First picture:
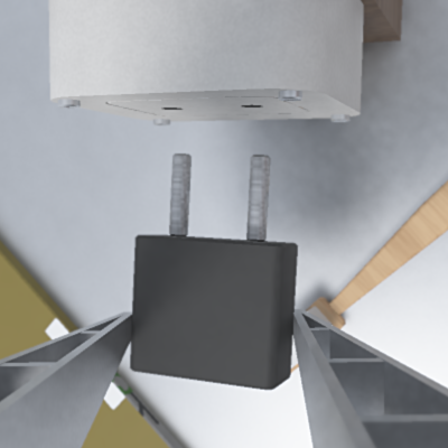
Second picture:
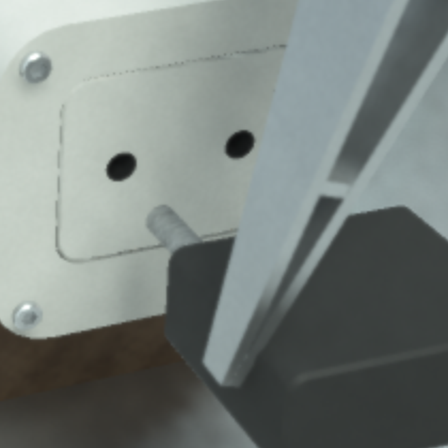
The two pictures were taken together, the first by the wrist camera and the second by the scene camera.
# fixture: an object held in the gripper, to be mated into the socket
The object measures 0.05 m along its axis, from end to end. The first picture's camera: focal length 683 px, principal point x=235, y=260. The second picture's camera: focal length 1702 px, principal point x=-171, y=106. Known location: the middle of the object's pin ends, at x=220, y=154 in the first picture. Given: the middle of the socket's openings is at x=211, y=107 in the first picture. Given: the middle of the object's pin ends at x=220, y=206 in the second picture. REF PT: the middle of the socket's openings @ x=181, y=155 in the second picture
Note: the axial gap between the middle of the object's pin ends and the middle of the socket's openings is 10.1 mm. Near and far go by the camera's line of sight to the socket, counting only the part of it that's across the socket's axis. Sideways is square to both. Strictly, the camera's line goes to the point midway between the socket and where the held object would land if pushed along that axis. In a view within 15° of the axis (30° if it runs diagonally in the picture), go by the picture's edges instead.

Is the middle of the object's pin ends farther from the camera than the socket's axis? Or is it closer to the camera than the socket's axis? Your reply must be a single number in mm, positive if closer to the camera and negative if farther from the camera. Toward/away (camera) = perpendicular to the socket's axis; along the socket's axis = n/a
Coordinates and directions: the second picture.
-3.0
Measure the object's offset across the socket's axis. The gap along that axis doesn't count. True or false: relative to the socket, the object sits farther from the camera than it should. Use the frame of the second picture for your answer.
True
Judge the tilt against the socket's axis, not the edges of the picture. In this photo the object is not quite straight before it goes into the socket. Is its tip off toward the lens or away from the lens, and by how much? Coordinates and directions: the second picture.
Away from the lens, 3°
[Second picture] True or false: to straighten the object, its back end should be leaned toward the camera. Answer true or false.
false
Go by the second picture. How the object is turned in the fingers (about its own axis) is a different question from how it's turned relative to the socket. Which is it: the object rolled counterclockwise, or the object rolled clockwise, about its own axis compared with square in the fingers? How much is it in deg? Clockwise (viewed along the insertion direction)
19 deg counterclockwise
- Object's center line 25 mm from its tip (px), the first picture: x=215, y=265
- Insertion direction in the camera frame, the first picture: [0.01, -0.99, -0.11]
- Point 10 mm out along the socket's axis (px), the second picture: x=213, y=190
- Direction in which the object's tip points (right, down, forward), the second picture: [-0.27, -0.41, 0.87]
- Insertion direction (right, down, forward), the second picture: [-0.29, -0.46, 0.84]
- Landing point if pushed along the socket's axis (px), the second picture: x=187, y=171
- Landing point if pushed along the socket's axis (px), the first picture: x=221, y=108
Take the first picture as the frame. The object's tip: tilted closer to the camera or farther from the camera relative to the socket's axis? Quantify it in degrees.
3 deg farther
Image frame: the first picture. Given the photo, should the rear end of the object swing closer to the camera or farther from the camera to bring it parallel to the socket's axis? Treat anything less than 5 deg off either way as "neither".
neither
